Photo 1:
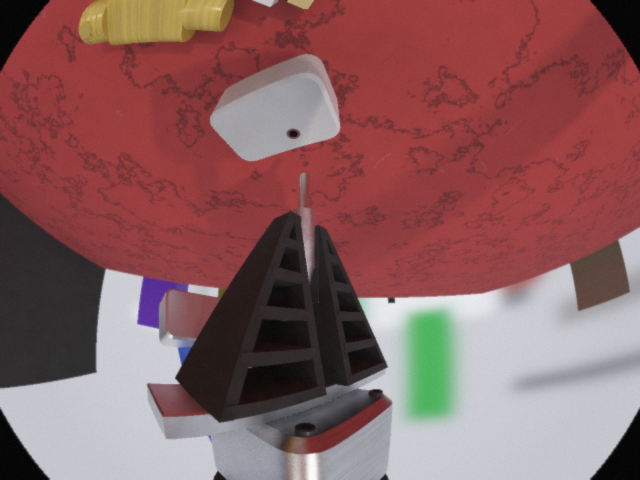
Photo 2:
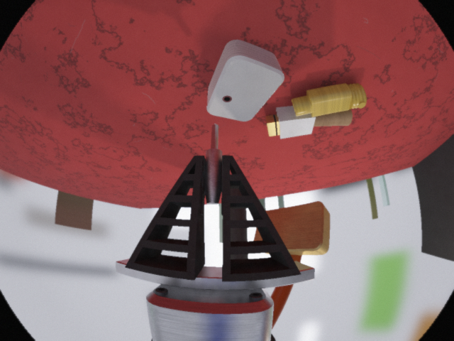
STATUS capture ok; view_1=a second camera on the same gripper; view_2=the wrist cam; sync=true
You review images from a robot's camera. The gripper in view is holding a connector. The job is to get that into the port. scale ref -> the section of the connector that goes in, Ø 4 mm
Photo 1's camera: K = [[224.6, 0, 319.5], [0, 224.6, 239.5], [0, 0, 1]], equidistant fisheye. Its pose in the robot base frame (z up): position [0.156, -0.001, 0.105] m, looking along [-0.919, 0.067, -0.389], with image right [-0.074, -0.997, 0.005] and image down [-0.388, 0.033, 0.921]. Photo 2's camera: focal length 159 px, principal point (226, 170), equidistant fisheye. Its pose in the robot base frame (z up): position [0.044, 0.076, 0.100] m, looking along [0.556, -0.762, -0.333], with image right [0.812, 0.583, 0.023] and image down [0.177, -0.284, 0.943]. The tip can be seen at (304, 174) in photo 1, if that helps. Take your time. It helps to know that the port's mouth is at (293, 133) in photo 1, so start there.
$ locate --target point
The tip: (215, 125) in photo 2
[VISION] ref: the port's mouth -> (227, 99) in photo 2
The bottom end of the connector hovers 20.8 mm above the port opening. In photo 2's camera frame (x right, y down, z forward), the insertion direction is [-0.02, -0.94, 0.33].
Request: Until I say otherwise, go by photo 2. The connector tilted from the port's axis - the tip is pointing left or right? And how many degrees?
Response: right, 1°
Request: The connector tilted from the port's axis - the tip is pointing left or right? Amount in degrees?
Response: right, 1°
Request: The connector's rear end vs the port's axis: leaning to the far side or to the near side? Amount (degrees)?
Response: near side, 1°
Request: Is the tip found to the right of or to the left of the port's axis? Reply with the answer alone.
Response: left
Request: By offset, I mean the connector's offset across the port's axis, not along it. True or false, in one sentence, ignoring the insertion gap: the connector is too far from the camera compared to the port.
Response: True, it is too far from the camera.
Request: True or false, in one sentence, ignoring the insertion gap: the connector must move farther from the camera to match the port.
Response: False, it must not move farther from the camera.
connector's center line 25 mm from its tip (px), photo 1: (302, 230)
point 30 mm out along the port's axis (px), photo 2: (228, 137)
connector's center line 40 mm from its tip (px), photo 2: (212, 192)
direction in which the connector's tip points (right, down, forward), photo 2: [0.00, -0.93, 0.36]
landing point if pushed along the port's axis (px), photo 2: (215, 100)
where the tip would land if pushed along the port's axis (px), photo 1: (306, 141)
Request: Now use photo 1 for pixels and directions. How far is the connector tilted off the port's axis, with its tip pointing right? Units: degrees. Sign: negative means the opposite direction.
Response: 0
